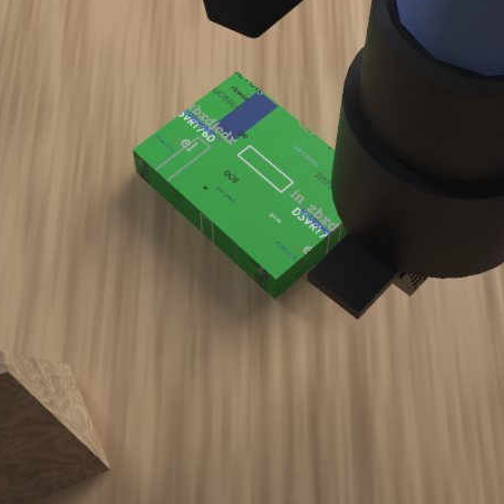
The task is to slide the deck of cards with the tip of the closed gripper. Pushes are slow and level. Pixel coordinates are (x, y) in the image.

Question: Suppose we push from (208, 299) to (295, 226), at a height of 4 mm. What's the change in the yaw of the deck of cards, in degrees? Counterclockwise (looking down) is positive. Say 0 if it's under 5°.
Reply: 35
